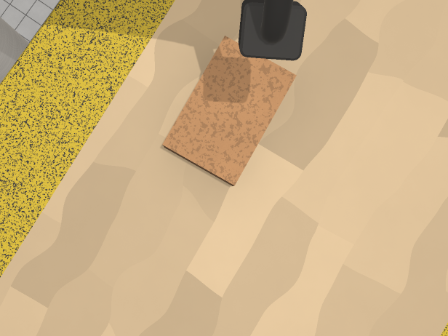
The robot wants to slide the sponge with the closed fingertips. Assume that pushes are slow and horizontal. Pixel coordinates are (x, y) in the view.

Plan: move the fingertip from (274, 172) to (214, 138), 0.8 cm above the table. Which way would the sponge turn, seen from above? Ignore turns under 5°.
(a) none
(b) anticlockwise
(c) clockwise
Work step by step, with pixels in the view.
In the view, it goes mostly left.
The center of mass is at (228, 112).
The push's line passes below the center of mass.
Pushing left, below the center of mass, turns it clockwise.
Answer: c
